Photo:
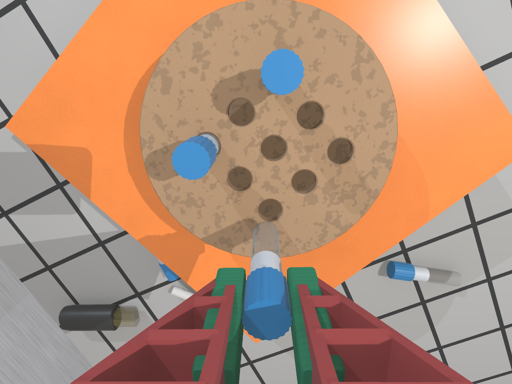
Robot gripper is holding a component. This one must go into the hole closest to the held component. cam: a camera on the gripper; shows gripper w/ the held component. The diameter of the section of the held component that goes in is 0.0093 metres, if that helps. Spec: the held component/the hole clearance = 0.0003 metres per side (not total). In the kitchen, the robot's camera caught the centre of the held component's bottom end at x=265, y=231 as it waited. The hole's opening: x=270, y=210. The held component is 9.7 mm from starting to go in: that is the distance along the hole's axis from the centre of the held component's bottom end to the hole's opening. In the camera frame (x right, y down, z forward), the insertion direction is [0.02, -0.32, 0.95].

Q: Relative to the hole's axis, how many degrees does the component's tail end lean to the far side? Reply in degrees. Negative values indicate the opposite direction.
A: 0

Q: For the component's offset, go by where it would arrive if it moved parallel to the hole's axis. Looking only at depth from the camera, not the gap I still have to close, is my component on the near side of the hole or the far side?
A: It's on the far side.

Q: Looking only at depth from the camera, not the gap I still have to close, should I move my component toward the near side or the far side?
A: Toward the near side.

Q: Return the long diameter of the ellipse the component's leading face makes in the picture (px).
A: 22 px

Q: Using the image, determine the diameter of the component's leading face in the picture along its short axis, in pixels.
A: 20 px

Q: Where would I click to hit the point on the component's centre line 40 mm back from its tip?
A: x=266, y=302

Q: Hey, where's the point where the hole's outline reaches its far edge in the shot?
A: x=270, y=222

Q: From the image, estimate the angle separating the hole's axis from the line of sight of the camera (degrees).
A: 22 deg

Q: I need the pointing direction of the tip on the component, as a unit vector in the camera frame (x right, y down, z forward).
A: [0.02, -0.32, 0.95]

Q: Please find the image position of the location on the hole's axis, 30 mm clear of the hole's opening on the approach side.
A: x=272, y=247

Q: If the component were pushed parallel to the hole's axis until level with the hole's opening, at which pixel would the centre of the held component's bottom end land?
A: x=265, y=220

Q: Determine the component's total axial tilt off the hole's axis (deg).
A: 0 deg
